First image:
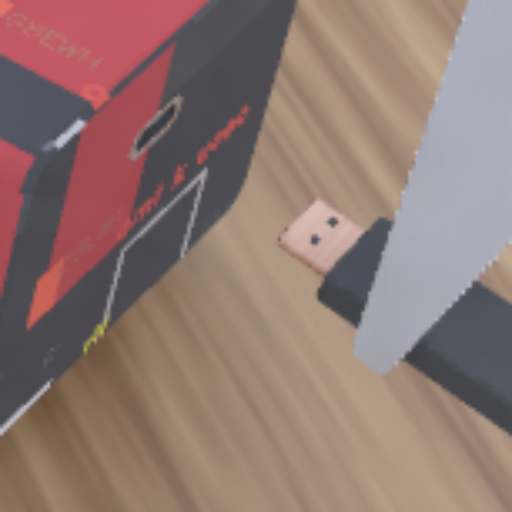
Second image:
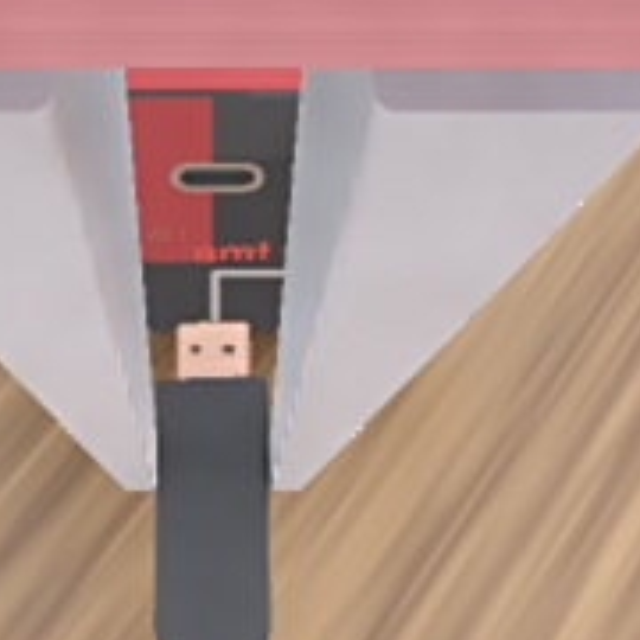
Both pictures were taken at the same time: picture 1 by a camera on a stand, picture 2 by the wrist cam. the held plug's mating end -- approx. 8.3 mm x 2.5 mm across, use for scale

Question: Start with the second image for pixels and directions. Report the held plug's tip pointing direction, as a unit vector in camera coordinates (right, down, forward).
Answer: [0.00, -0.96, 0.29]

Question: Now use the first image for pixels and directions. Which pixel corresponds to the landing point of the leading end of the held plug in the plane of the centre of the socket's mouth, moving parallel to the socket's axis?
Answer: (149, 142)

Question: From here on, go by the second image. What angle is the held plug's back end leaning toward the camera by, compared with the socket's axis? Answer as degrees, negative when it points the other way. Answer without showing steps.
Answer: -9

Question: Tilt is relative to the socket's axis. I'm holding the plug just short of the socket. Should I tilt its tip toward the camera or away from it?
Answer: Away from the camera.

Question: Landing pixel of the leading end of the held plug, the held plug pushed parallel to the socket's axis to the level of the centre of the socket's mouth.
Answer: (212, 188)

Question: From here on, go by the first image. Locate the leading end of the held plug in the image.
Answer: (295, 220)

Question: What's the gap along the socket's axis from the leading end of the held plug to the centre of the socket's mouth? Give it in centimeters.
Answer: 1.93 cm

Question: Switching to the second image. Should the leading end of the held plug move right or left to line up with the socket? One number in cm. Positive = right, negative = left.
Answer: 0.05

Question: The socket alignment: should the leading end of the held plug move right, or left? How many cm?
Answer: Right, 0.05 cm

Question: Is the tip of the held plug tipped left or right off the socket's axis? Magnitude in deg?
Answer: 0 deg

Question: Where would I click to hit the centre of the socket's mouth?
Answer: (217, 177)

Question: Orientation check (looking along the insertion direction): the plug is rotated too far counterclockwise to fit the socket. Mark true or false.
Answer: True

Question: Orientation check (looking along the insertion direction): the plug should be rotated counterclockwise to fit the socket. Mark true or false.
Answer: False

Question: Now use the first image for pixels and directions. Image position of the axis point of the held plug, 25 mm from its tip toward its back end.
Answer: (483, 350)

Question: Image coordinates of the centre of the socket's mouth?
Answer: (155, 127)

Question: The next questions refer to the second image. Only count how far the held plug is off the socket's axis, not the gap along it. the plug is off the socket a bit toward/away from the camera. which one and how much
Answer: away, 2.0 mm

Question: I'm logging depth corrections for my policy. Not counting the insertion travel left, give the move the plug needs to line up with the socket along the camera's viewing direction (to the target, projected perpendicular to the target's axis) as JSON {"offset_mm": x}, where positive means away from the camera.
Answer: {"offset_mm": -2.0}

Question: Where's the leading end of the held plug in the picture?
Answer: (213, 326)

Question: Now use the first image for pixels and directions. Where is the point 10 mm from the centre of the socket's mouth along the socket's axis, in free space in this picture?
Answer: (230, 167)

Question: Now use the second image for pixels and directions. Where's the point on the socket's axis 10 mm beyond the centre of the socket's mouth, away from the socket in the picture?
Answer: (217, 247)

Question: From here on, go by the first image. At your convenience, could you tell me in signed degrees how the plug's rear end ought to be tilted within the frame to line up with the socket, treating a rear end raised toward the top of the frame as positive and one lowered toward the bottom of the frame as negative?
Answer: +7°
